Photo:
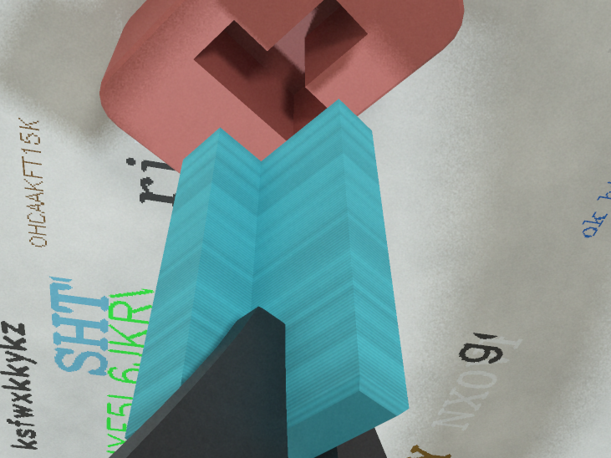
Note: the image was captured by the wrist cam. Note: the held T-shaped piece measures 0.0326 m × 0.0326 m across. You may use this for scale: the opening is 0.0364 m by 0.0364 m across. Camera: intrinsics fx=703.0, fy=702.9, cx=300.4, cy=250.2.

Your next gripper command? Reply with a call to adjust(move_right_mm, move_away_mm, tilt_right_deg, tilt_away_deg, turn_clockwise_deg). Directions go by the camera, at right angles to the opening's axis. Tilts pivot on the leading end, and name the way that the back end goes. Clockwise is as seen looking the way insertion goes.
adjust(-0.3, 1.0, 0, 0, 0)
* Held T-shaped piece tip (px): (295, 158)
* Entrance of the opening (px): (295, 61)
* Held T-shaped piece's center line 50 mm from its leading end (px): (293, 347)
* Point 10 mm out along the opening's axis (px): (294, 81)
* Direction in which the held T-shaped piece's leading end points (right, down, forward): [0.00, -0.68, 0.73]
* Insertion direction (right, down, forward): [0.00, -0.68, 0.73]
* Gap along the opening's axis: 43.4 mm
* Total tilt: 0°
